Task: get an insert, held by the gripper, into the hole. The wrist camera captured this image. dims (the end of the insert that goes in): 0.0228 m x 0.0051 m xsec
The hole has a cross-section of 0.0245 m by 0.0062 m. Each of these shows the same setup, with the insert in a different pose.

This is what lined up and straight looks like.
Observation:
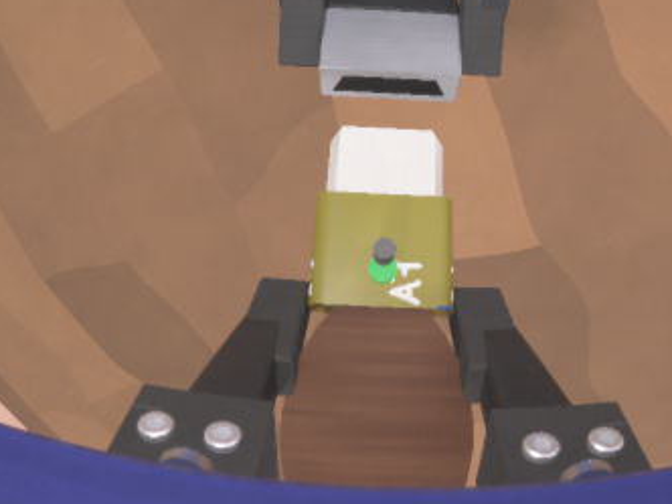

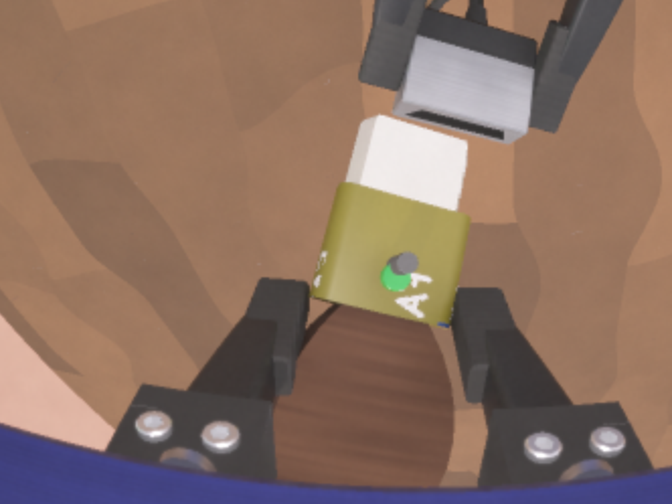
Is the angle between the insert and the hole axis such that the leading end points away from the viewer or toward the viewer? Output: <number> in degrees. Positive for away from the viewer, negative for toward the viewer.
+4
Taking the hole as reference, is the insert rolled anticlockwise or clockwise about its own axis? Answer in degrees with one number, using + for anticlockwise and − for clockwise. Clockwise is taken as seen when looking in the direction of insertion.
-2
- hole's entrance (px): [459, 124]
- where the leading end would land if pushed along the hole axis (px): [427, 93]
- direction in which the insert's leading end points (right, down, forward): [0.22, -0.90, 0.38]

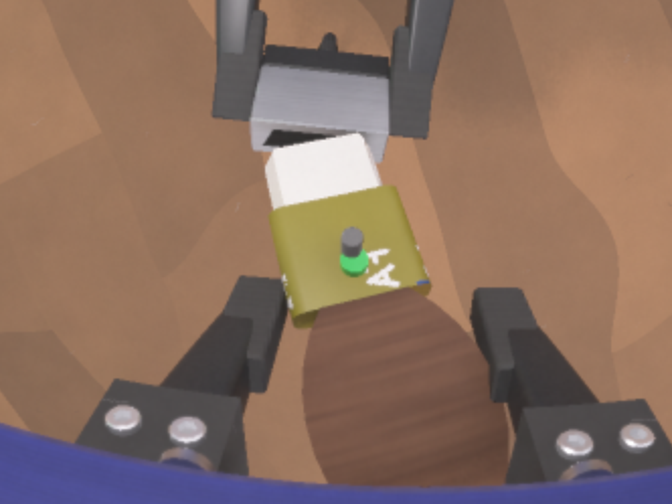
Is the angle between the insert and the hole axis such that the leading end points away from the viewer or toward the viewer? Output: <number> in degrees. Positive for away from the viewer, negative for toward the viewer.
-1
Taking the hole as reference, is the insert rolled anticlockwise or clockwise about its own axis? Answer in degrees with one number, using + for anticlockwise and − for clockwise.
+4
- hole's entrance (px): [317, 142]
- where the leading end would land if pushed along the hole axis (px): [317, 134]
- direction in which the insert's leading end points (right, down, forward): [-0.29, -0.76, 0.58]

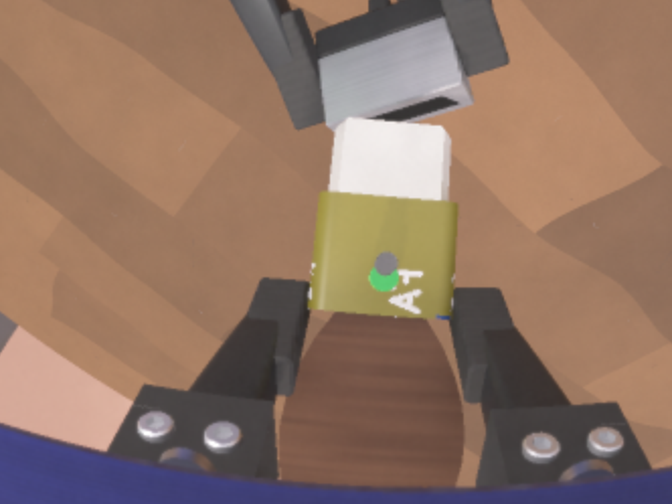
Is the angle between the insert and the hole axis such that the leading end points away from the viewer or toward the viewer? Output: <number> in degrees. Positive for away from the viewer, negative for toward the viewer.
-4
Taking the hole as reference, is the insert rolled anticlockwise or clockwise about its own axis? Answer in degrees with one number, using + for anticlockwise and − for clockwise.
-23
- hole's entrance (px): [401, 115]
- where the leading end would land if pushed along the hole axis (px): [390, 103]
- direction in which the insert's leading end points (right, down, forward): [0.08, -0.94, 0.34]

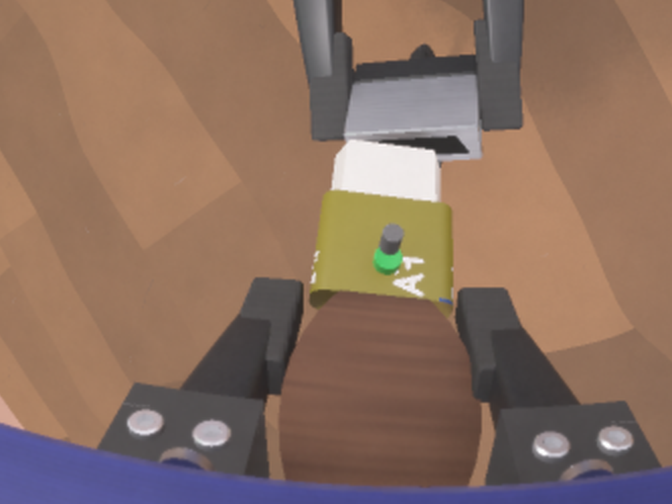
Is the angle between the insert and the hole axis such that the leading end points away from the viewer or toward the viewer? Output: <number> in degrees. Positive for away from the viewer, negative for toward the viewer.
0
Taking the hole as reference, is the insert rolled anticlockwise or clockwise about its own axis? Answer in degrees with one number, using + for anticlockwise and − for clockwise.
-19
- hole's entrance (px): [413, 147]
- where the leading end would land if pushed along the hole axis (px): [391, 141]
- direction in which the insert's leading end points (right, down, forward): [0.05, -0.73, 0.68]
